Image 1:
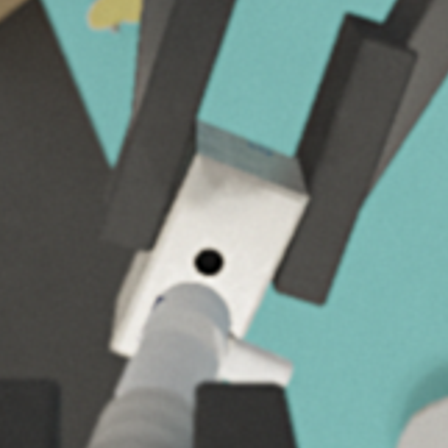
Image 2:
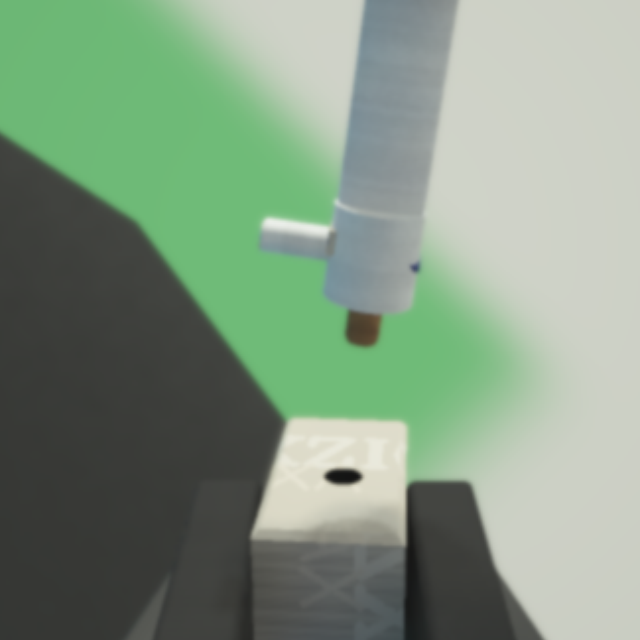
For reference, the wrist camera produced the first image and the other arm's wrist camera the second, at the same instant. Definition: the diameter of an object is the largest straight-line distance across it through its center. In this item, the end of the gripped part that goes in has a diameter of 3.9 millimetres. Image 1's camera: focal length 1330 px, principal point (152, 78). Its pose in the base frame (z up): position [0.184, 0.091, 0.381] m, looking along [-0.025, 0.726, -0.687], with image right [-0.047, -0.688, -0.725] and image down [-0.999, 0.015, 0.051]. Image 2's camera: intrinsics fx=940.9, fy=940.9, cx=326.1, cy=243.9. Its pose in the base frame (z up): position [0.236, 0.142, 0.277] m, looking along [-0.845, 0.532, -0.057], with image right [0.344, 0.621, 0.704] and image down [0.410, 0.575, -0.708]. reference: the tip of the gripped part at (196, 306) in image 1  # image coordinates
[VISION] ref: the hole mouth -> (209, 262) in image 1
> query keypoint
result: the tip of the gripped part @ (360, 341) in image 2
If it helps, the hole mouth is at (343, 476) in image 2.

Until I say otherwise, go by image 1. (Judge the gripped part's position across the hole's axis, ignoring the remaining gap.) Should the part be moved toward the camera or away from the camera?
away from the camera

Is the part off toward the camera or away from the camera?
toward the camera

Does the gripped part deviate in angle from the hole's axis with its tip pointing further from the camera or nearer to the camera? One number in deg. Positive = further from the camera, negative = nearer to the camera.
+5

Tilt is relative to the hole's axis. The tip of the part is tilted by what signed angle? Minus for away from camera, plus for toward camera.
-5°
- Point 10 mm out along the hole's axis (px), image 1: (209, 291)
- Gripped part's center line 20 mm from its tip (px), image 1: (176, 365)
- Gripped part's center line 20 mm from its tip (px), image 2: (386, 169)
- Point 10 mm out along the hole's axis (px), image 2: (343, 396)
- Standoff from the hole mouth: 17 mm
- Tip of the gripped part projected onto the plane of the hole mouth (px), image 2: (359, 477)
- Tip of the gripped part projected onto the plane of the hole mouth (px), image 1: (196, 256)
